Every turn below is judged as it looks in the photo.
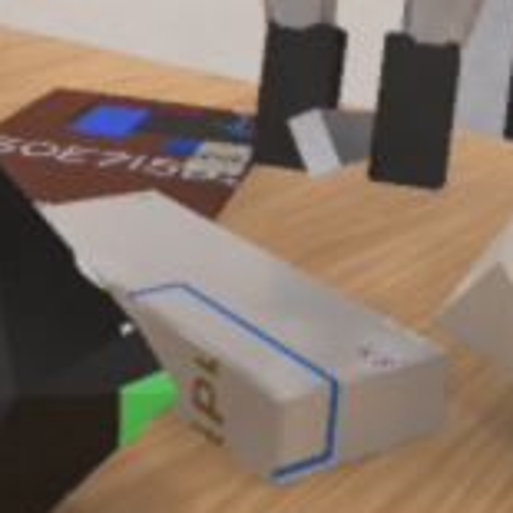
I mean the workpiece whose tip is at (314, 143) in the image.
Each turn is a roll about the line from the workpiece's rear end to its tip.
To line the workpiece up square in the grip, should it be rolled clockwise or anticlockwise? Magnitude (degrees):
clockwise, 29°
